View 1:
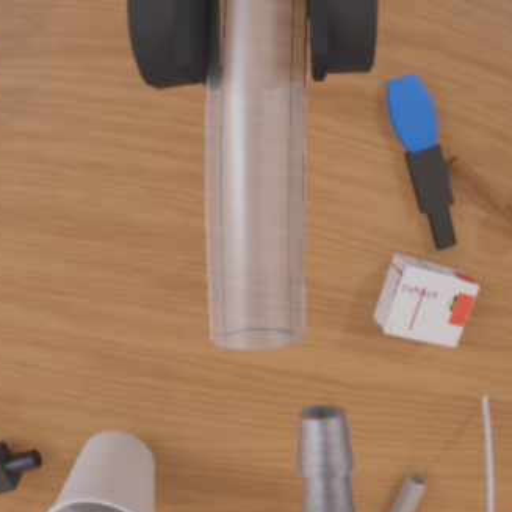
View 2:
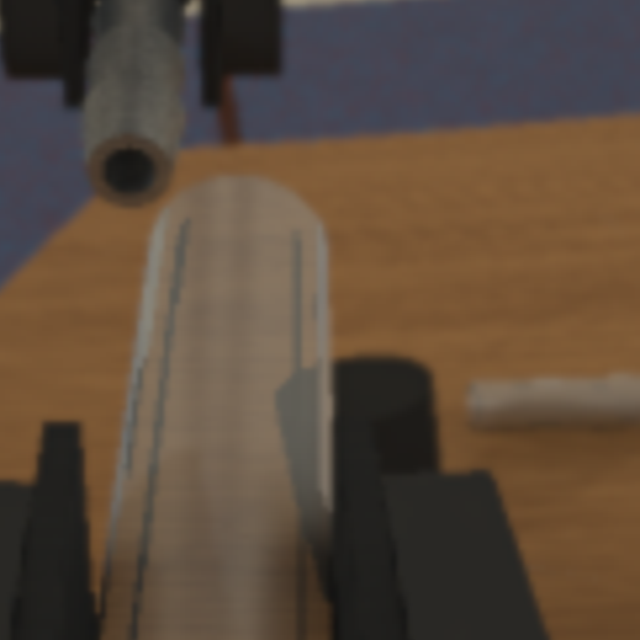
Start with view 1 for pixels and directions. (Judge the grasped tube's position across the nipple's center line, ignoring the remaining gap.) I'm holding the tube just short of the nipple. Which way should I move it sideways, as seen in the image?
Right.
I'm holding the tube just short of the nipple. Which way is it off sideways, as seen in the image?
Left.
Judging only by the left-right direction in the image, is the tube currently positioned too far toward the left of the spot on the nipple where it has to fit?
Yes
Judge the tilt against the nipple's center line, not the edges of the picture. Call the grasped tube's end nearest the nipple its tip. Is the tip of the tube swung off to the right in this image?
No.
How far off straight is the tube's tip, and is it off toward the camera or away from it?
3°, away from the camera
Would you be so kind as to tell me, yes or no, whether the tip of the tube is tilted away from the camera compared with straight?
Yes
